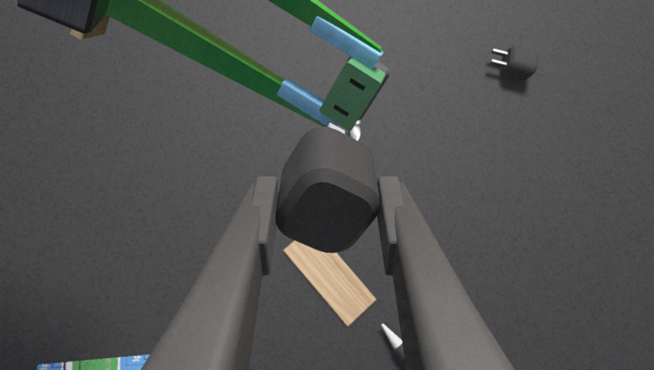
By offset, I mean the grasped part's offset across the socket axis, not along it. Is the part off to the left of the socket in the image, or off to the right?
It's off to the left.
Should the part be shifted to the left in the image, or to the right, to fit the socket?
It should be shifted to the right.
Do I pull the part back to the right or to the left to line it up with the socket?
right
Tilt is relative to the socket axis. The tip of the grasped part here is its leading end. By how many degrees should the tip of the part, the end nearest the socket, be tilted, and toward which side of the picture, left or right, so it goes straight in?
13° to the right
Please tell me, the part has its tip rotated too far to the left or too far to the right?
Too far to the left.
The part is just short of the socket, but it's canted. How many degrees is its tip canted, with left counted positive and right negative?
+13°
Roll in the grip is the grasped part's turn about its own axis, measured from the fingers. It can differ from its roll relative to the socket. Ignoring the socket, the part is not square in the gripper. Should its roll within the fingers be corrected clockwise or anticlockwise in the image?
Anticlockwise
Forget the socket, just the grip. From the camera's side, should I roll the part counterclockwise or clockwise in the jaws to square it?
counterclockwise
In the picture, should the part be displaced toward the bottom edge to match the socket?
No
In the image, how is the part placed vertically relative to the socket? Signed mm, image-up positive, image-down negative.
-11.2 mm
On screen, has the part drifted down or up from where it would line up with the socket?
Down
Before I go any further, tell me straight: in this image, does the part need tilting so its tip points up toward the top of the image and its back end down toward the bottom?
No
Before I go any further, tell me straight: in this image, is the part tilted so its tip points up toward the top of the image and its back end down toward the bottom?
Yes
